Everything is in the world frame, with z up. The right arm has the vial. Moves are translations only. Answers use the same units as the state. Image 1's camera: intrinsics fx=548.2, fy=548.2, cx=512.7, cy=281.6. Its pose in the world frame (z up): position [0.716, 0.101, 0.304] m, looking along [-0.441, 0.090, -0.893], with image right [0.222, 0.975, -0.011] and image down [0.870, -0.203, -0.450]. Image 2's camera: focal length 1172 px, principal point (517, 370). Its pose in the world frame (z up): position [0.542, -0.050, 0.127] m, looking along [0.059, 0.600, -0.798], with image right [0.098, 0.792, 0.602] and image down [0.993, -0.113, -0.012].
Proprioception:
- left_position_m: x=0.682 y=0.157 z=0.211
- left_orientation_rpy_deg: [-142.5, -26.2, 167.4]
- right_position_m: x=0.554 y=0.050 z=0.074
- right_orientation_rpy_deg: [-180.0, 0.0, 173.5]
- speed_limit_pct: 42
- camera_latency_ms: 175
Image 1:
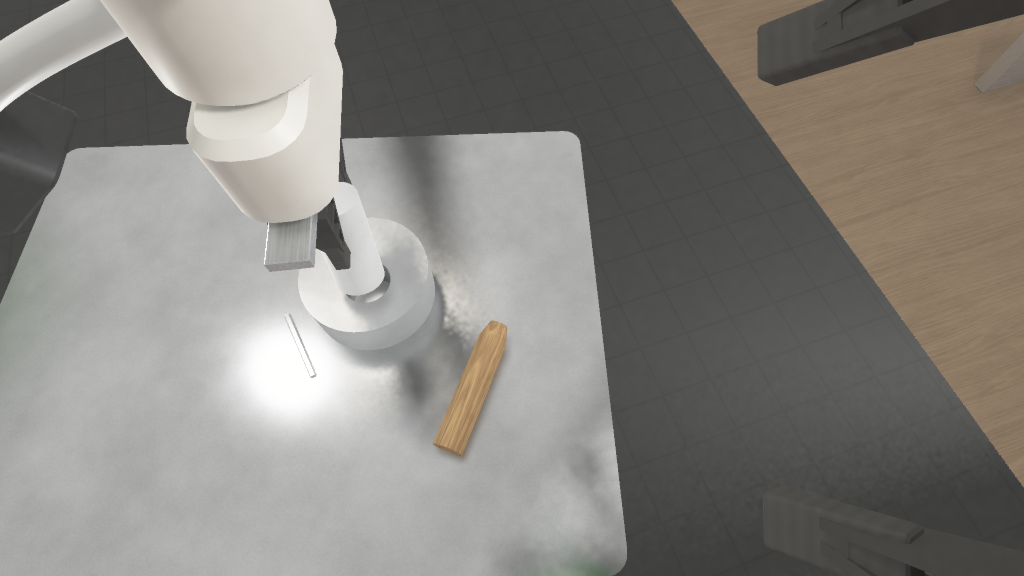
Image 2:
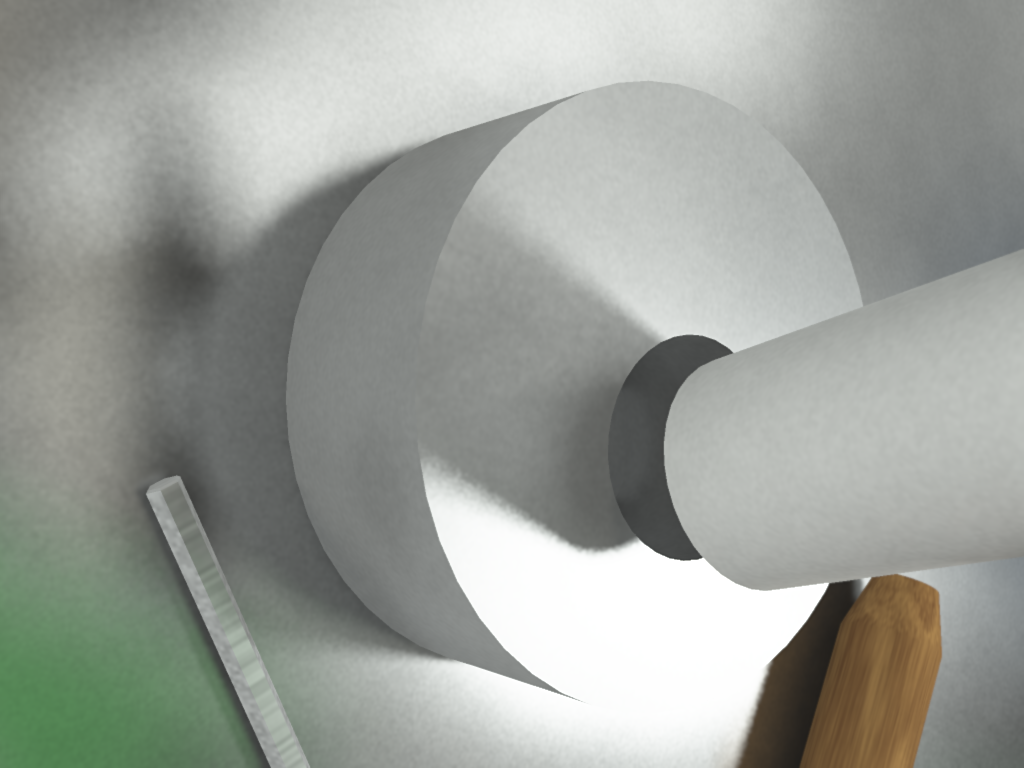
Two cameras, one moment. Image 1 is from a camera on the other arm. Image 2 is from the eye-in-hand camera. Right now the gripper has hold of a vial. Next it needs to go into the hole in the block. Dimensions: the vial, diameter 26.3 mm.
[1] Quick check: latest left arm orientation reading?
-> [-142.5, -26.2, 167.4]

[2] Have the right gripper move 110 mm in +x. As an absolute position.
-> x=0.664 y=0.050 z=0.074
